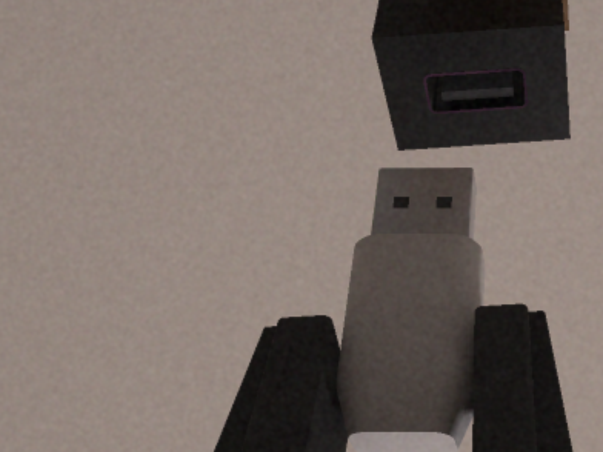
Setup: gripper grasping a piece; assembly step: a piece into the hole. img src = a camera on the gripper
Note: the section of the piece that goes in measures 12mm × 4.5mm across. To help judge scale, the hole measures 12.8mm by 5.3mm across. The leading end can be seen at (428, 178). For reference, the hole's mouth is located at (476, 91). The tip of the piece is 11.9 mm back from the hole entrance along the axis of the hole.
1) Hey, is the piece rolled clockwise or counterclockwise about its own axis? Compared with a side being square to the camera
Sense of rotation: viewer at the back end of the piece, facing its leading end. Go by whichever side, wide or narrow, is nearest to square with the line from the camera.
counterclockwise
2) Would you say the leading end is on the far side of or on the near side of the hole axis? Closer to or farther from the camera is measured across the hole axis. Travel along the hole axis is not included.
far side
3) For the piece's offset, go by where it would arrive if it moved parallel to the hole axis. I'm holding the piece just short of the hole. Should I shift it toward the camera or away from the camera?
I should shift it toward the camera.
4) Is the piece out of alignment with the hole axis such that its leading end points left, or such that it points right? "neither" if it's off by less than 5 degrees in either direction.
neither
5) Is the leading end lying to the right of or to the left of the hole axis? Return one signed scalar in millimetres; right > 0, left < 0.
-5.4
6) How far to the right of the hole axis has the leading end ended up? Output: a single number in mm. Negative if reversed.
-5.4
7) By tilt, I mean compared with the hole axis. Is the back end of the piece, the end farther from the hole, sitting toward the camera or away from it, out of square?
Away from it
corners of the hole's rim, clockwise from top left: (425, 76), (522, 70), (526, 105), (432, 111)
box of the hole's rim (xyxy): [425, 70, 526, 111]
